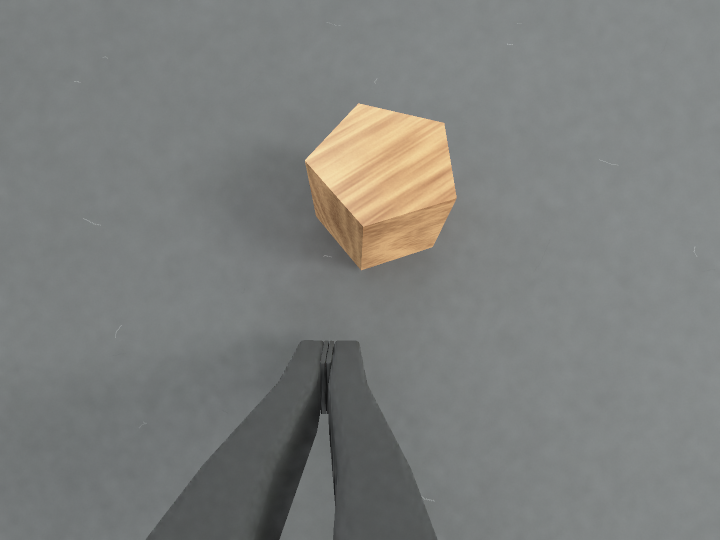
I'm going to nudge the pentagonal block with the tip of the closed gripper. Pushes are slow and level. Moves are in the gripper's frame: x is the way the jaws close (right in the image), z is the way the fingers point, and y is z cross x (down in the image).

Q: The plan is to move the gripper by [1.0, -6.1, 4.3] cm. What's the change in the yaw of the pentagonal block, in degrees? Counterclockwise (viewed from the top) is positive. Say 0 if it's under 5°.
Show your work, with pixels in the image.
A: The push goes from [329, 363] to [357, 191].
In the image, it goes mostly up.
The center of mass is at [381, 190]. Projected to the push's height, it's at [380, 201].
The push's line passes left of the center of mass.
Pushing up, left of the center of mass, turns it clockwise.
Answer: -19
